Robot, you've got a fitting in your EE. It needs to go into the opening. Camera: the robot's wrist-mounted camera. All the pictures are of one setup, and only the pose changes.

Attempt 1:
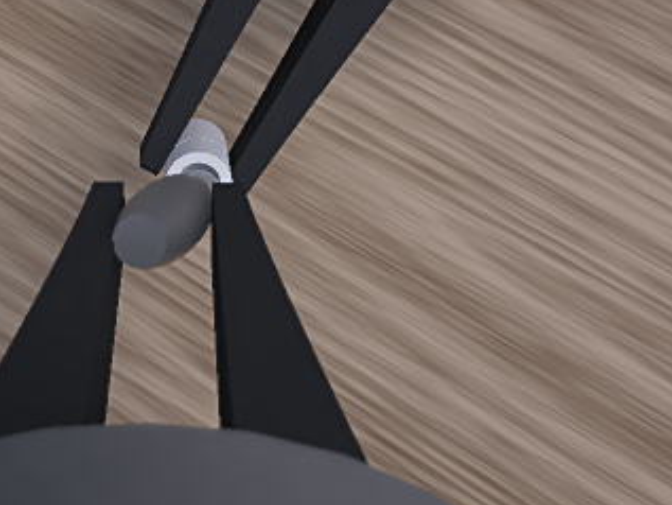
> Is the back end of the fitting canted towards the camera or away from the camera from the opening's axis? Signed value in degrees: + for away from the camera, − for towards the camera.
-12

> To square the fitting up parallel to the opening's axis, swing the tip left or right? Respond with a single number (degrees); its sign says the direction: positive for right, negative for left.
-12

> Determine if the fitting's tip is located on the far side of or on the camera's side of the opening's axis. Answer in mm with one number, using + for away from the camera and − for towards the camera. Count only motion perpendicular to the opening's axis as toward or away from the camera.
-4

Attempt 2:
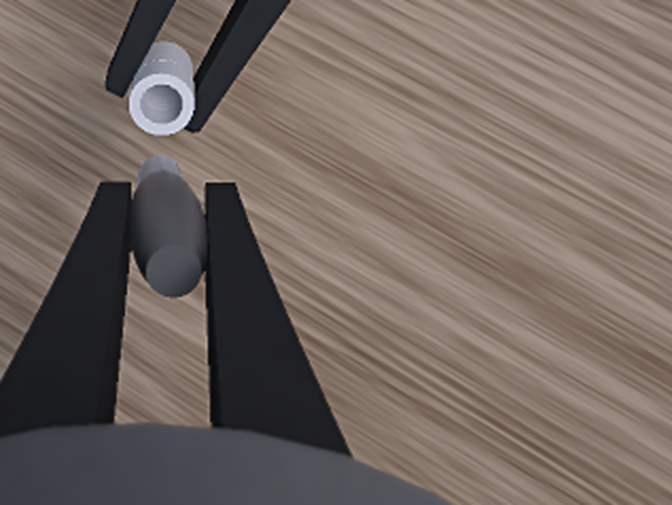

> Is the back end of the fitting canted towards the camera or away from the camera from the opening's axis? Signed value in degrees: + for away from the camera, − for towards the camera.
-7

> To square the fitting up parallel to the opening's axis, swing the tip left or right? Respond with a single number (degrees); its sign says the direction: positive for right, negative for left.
4

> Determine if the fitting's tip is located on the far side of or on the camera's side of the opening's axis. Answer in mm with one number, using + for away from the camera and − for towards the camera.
6

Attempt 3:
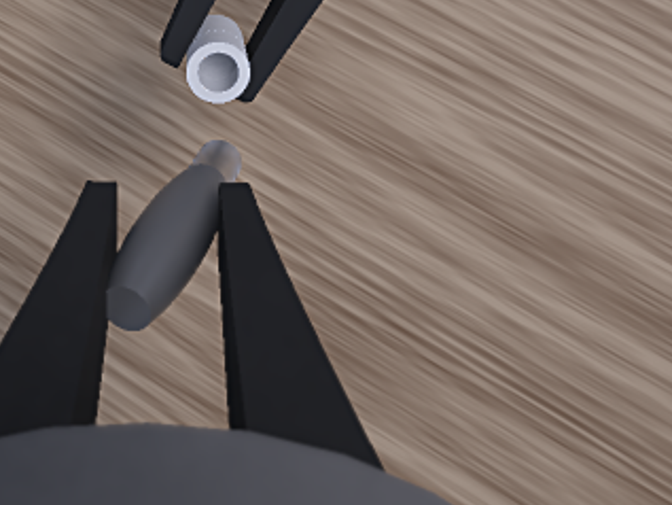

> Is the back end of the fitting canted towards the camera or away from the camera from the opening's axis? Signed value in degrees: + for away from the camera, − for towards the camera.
6

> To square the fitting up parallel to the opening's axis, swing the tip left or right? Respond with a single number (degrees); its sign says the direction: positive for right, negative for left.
-21

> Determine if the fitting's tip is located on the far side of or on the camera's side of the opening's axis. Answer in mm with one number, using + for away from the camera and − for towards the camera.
7

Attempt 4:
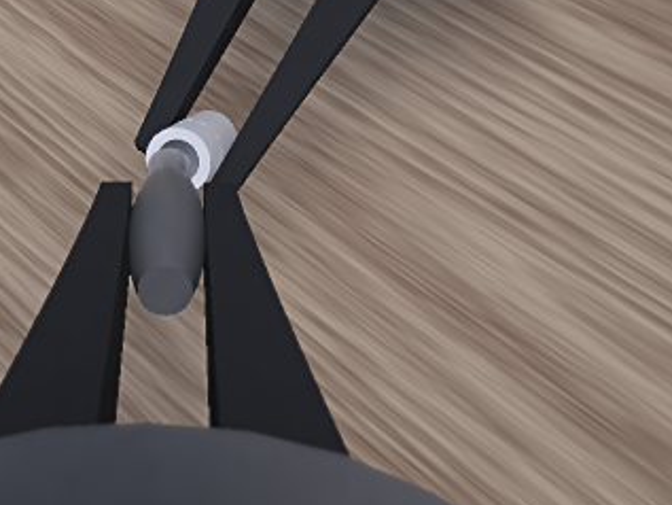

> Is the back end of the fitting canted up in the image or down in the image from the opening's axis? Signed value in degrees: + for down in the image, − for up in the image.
11

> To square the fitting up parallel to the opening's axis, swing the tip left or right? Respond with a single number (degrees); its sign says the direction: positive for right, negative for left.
16

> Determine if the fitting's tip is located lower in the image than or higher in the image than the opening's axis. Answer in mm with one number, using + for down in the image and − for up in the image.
-1

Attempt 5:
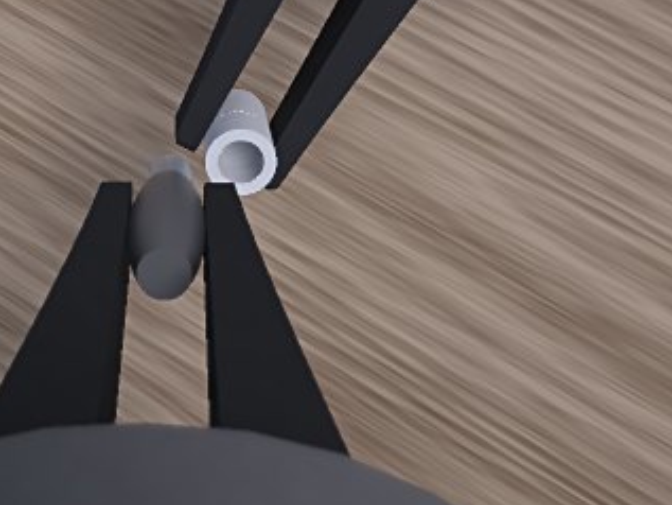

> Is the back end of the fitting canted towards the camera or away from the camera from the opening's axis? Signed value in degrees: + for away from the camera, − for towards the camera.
-5

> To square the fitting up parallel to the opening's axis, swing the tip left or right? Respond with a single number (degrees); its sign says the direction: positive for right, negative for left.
0

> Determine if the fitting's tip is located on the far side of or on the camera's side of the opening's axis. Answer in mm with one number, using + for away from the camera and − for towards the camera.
0

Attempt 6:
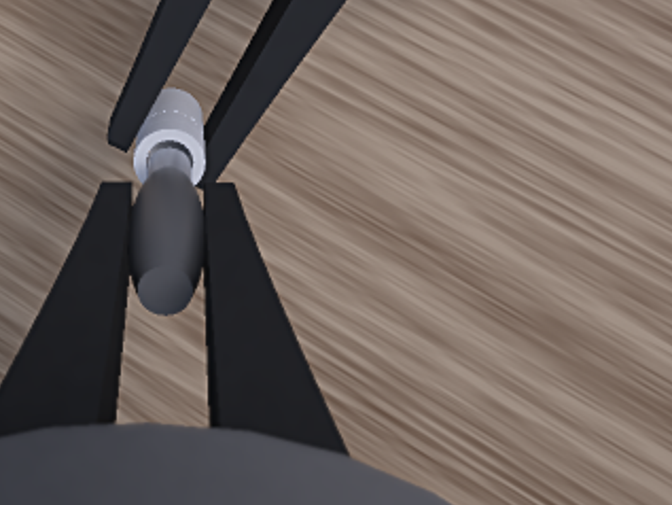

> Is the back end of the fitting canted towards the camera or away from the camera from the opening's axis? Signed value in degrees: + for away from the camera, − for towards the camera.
0

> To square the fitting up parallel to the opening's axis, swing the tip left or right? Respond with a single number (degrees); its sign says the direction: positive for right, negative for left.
0

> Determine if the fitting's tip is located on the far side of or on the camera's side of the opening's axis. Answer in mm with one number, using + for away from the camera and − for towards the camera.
0
